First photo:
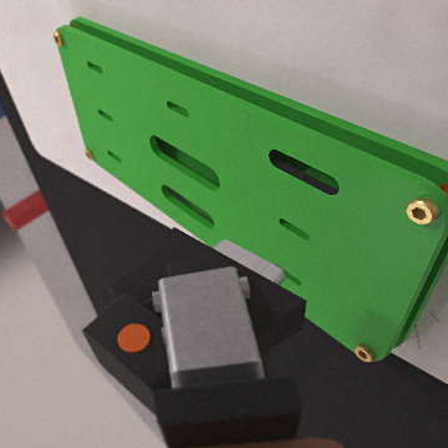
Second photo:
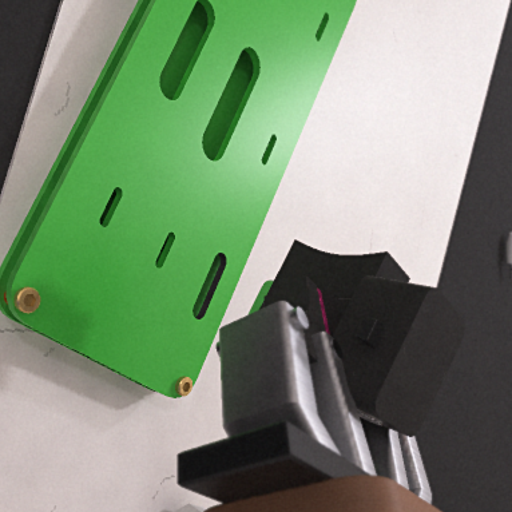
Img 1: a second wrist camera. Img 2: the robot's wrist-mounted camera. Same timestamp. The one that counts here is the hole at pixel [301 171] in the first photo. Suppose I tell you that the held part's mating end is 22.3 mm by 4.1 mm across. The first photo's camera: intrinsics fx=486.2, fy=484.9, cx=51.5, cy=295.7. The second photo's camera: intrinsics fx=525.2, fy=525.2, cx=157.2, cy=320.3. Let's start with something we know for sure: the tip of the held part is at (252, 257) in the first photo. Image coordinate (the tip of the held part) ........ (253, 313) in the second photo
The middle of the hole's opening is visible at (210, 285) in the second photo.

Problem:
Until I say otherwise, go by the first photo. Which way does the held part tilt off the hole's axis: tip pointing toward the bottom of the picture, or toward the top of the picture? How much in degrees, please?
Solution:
7.3 degrees up
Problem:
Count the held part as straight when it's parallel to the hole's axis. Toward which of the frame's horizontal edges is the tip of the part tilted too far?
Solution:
Toward the top edge
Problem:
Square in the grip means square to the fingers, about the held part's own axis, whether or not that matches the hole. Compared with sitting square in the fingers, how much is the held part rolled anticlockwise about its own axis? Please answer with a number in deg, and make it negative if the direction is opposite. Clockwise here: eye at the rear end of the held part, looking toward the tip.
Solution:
2.0
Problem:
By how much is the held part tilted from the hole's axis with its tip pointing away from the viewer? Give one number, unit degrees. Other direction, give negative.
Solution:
1.1
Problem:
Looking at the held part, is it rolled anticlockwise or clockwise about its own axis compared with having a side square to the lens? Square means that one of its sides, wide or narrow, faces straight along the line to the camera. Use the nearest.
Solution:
anticlockwise
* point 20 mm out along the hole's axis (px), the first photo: (249, 207)
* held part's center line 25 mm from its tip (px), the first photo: (191, 314)
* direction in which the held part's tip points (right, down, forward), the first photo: [0.75, -0.64, 0.17]
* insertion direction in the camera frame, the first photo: [0.83, -0.55, 0.14]
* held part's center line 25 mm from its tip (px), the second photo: (324, 335)
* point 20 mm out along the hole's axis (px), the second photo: (256, 291)
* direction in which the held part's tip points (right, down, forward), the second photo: [-0.57, -0.23, 0.79]
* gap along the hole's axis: 28.1 mm
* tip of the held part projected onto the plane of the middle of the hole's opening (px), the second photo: (185, 302)
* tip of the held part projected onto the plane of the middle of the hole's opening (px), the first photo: (327, 205)
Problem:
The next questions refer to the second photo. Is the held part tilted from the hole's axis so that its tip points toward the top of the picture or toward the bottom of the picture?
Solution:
up
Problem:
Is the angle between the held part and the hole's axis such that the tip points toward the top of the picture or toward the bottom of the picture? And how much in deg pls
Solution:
5.1 degrees up
